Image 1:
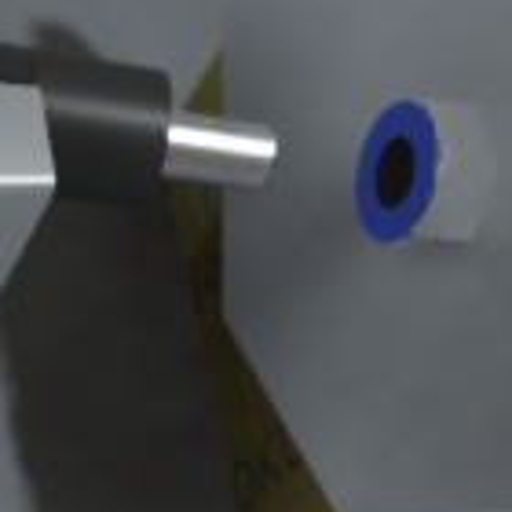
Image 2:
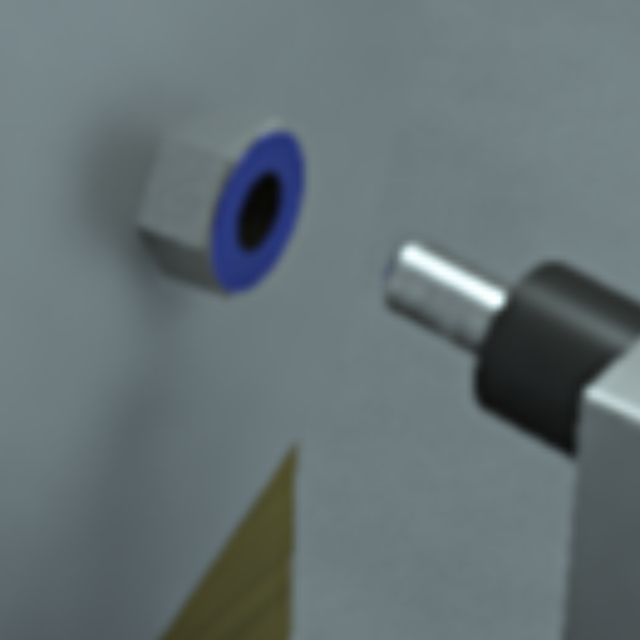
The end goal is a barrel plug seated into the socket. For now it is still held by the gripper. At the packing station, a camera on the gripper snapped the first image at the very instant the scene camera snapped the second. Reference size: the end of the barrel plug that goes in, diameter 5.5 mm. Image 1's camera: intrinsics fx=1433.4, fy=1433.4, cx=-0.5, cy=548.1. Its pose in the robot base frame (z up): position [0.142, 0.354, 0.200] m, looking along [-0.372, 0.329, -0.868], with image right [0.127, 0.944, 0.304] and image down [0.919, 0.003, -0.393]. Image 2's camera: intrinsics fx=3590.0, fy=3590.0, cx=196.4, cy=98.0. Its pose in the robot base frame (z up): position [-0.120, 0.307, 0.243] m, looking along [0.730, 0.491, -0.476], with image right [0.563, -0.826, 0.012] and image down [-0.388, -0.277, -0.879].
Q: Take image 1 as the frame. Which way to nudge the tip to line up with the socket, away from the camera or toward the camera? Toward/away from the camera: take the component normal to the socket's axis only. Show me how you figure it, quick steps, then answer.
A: Image 1: tip at (269, 159), socket at (394, 172)
Image 2: tip at (400, 271), socket at (258, 211)
Let g be the gap along the axis, d the offset away from image 1's camera, and s the offset downward in image 1
s ≈ 0.0 mm
In image 1 it looks 10.5 mm out along the axis: 0.84 g + 0.55 d = 10.5
In image 2 it looks 0.6 mm across the axis (down is positive): 1.0 d + 0.1 s = 0.6
Solving: g = 12.1 mm, d = 0.6 mm
Final answer: toward
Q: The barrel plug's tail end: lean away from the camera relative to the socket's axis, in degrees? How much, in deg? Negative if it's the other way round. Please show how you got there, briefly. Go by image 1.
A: Tip at (269, 159)
10 mm back along its center line: (159, 142)
If it were straight, that would be at (164, 148)
The difference has a component of 6.8 px away from the camera
At about 4.95 px/mm, that's 6.8 / 4.95 = 1.4 mm
Its tail end leans asin(1.4 / 10) = 8° that way, so its tip points toward the camera
Final answer: 8
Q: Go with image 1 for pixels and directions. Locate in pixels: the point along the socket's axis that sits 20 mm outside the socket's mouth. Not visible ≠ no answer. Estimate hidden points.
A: (191, 151)
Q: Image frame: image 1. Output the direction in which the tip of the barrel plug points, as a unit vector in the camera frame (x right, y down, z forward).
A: [0.97, 0.09, 0.21]
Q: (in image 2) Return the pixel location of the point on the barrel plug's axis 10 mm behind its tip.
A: (513, 331)
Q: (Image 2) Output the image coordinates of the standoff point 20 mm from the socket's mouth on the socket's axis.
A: (499, 296)
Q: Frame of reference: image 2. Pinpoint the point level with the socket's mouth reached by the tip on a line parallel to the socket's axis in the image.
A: (255, 220)
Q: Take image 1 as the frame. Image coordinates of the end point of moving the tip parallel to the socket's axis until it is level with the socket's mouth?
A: (390, 172)
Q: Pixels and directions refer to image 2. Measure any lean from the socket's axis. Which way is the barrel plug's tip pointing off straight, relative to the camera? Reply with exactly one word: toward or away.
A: away
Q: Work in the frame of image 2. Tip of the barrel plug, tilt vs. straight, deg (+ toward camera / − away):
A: -3°
